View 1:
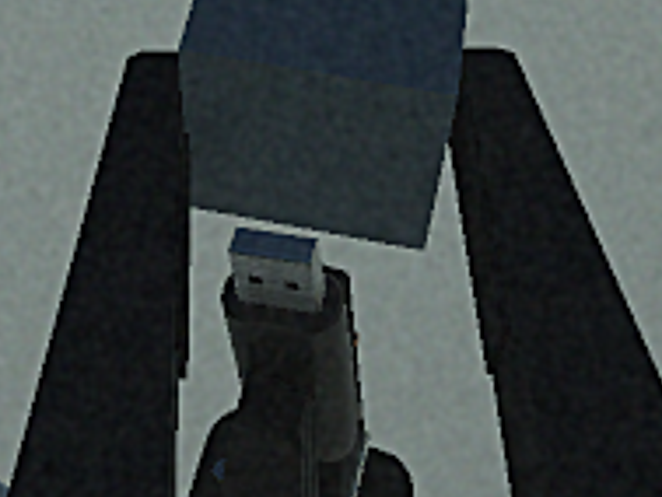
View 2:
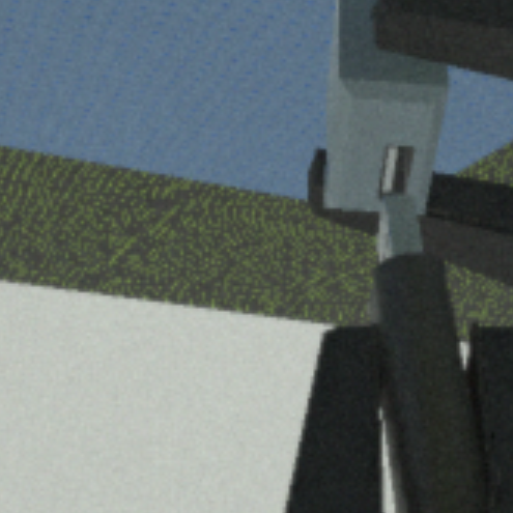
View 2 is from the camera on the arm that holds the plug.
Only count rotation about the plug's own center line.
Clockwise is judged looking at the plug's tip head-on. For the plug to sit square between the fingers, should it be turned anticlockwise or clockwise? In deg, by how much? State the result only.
clockwise, 3 deg
